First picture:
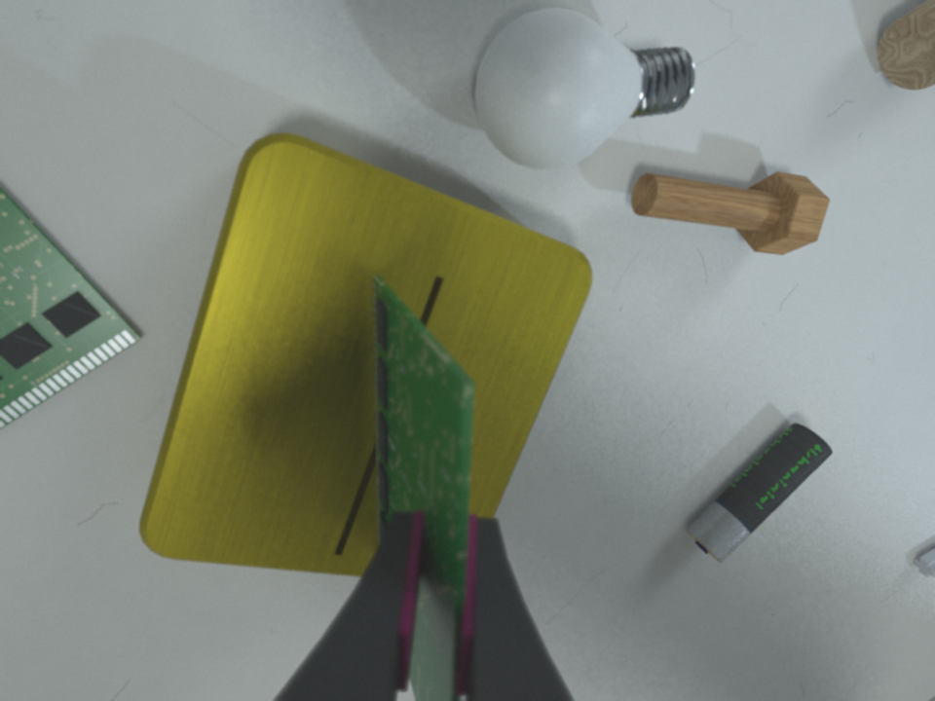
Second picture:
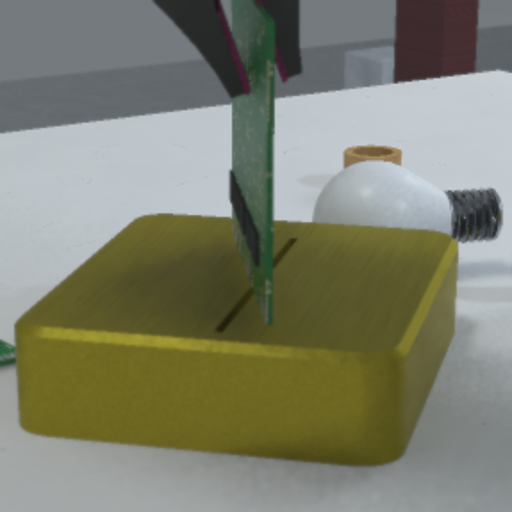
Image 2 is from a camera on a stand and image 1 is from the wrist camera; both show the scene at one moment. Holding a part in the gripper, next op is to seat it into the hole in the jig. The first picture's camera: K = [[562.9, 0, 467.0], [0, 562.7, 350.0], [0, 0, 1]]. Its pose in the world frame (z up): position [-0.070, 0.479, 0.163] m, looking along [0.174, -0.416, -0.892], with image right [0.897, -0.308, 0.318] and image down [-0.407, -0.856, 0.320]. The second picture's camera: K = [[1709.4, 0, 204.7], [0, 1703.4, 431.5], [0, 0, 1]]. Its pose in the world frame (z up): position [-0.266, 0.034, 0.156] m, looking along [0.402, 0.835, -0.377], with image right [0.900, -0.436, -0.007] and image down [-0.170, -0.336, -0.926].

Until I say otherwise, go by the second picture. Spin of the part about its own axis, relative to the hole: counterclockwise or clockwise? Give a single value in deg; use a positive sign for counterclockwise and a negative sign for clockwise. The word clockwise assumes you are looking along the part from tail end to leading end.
20
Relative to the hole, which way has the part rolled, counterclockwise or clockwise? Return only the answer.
Counterclockwise
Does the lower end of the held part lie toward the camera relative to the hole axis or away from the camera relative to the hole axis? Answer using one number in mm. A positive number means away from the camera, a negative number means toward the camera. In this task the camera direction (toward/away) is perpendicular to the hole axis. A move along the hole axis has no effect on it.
-1
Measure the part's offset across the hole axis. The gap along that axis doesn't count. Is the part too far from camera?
No
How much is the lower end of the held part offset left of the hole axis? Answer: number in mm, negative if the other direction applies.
2
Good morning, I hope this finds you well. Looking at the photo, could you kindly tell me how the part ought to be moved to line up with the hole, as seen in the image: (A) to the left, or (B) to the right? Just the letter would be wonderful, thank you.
B
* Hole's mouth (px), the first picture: (386, 423)
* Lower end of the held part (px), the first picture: (378, 431)
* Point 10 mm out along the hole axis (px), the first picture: (393, 441)
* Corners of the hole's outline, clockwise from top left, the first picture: (434, 280), (442, 283), (343, 551), (335, 550)
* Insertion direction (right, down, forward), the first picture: [-0.32, -0.32, 0.89]
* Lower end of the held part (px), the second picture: (250, 273)
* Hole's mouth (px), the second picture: (259, 281)
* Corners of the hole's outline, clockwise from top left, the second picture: (289, 239), (297, 239), (224, 330), (215, 329)
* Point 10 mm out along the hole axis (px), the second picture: (259, 243)
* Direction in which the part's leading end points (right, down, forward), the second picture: [0.01, 0.93, 0.38]
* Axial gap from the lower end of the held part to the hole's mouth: 2 mm
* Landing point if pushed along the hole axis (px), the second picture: (250, 282)
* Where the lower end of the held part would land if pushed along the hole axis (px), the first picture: (377, 427)
